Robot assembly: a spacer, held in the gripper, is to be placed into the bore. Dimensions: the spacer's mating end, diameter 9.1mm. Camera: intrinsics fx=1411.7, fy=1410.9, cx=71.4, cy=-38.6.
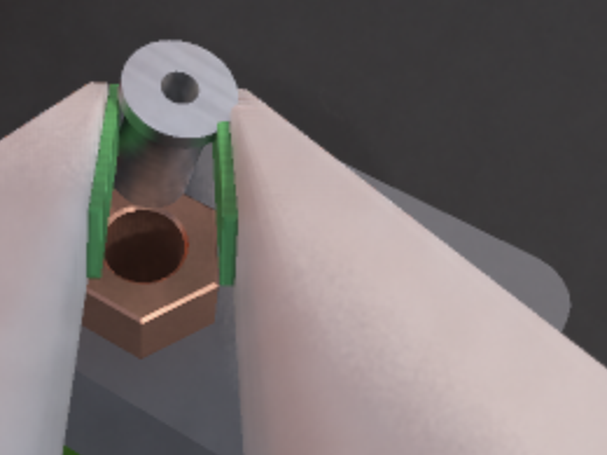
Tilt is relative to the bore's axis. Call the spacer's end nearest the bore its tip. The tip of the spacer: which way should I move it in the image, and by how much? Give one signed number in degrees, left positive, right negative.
-11°
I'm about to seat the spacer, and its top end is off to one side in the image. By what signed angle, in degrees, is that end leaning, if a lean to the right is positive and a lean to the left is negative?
11°
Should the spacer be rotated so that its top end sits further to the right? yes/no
no
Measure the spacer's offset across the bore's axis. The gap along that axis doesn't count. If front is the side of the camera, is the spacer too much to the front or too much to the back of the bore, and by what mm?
Too much to the back, 4.3 mm.
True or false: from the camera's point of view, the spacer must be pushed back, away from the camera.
False
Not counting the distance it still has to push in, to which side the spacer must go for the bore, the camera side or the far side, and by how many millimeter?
To the camera side, 4.3 mm.
